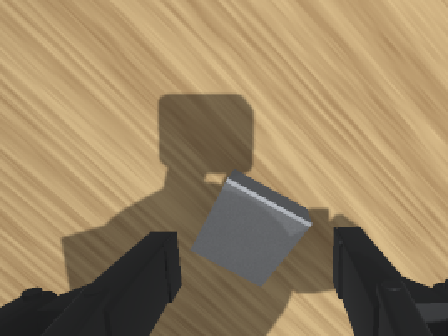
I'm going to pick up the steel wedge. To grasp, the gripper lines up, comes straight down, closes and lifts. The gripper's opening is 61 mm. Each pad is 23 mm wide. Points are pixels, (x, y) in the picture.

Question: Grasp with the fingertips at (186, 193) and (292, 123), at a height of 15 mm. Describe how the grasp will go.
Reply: It slips out as the fingers close.
